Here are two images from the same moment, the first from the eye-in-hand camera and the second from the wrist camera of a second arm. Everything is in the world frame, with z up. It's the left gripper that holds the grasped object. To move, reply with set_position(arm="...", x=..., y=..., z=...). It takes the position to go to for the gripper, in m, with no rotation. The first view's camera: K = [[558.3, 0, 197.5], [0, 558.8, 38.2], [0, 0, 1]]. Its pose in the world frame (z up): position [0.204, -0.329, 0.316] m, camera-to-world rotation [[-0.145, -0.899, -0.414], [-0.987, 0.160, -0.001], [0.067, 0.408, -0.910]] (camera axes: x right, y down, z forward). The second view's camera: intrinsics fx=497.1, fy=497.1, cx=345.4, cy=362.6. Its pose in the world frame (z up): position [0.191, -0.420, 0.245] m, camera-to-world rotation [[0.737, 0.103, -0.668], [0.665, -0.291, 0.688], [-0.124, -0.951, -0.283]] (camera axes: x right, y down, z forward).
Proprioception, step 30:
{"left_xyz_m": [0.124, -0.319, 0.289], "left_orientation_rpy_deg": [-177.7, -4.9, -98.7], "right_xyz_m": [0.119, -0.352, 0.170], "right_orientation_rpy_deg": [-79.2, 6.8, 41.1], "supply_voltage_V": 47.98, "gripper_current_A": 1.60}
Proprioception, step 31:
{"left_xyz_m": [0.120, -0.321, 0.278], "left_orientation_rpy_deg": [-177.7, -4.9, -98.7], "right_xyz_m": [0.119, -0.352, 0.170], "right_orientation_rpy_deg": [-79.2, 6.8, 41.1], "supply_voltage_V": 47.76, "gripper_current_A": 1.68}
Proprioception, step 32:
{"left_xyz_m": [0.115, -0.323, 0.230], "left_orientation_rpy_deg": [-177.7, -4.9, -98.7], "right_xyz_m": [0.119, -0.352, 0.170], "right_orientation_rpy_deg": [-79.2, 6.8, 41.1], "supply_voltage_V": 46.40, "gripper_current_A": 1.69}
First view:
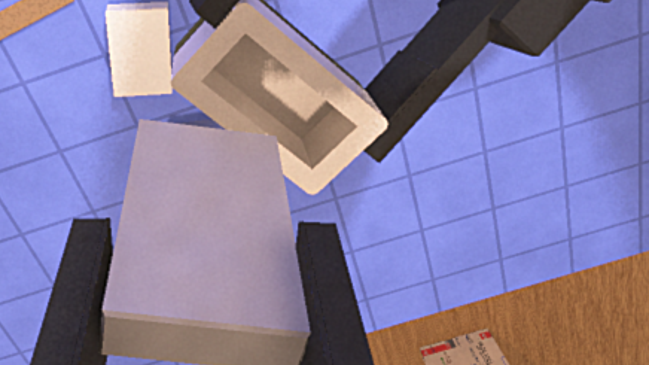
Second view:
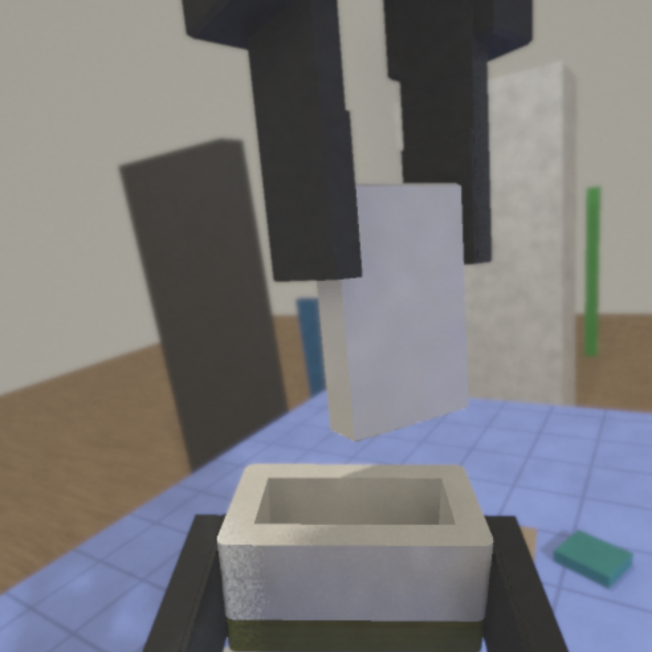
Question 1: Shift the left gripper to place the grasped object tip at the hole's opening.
set_position(arm="left", x=0.117, y=-0.346, z=0.219)
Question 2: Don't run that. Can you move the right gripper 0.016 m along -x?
set_position(arm="right", x=0.103, y=-0.352, z=0.170)
